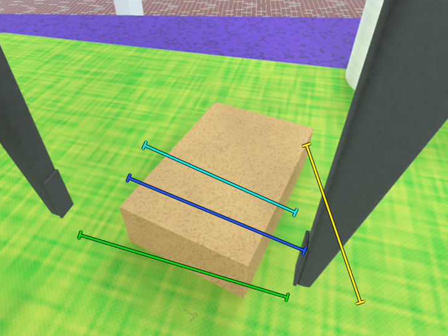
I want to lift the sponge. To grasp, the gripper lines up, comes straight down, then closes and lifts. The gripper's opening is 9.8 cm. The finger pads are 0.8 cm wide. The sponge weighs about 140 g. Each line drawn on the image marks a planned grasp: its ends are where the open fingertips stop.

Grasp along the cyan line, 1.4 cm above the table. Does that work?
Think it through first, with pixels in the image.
Open fingertips: [144, 145] and [295, 212]
Way in: clear.
The fingers overlap it by 1.3 cm from their tips.
Width at the pads: 6.4 cm
Once gripped, the pads press on it head-on.
Weight: about 140 g
Center of mass: [227, 181], 0.1 cm horizontally from the middle of where it's gripped
The pads can hold that.
Answer: Yes.
